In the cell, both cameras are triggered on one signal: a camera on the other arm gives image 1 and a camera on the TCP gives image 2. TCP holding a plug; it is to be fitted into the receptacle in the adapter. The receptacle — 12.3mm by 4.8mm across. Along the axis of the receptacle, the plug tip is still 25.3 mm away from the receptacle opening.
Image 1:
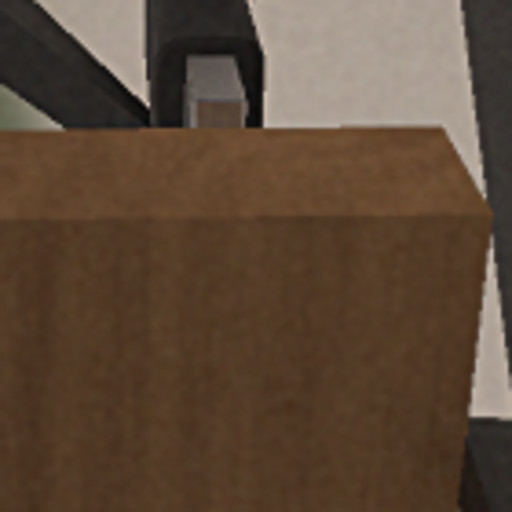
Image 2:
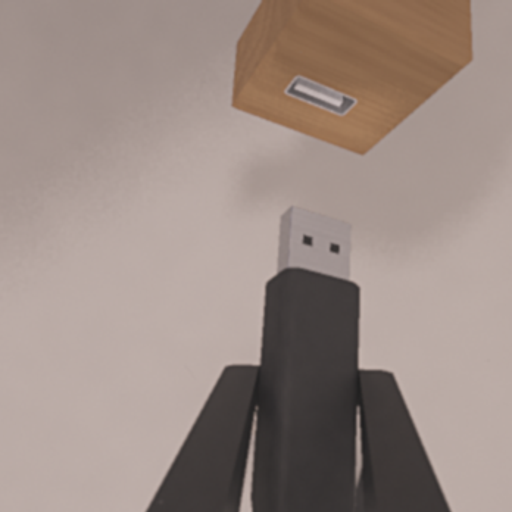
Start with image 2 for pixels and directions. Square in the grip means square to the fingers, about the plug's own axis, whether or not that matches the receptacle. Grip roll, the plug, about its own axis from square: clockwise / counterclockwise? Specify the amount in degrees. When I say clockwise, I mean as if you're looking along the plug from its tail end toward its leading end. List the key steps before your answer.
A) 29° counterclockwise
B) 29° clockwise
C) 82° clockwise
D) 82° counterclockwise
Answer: Across its leading end, its midline runs from (285, 210) to (345, 228)
Square in the fingers, that would run from (281, 218) to (350, 220)
So it's rolled about 29° clockwise
Answer: B
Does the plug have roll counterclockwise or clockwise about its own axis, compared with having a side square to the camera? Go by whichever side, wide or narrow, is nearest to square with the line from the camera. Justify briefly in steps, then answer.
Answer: Across its leading end, its midline runs from (285, 210) to (345, 228)
Square to the camera, that would run from (281, 217) to (350, 221)
So it's rolled about 28° clockwise
Answer: Clockwise
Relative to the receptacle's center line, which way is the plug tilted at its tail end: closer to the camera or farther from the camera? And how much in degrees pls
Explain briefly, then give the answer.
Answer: Leading end at (316, 219)
30 mm back along its center line: (308, 387)
If it were straight, that would be at (309, 387)
The difference has a component of 0.2 px closer to the camera
At about 1.29 px/mm, that's 0.2 / 1.29 = 0.2 mm
Its tail end leans asin(0.2 / 30) = 0° that way
Answer: 0°
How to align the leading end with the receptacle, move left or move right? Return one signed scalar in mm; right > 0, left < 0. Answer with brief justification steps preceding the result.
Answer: Leading end at (316, 219), receptacle at (321, 96)
Gap along the axis ≈ 25.3 mm
Pushed straight in, it lands at (321, 96)
Its miss has a component of 0.1 px right
Scale that way ≈ 5.38 px/mm
Offset = 0.1 / 5.38 = 0.0 mm
Answer: 0.0
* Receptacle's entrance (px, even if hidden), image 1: (242, 296)
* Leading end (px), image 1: (218, 167)
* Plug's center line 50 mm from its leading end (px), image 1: (188, 4)
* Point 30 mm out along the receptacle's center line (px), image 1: (215, 147)
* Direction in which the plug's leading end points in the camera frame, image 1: [0.04, 0.50, -0.86]
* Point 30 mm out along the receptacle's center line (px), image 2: (315, 244)
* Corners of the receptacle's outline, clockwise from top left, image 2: (298, 76), (355, 100), (342, 114), (285, 92)
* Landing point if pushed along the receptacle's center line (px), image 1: (242, 296)
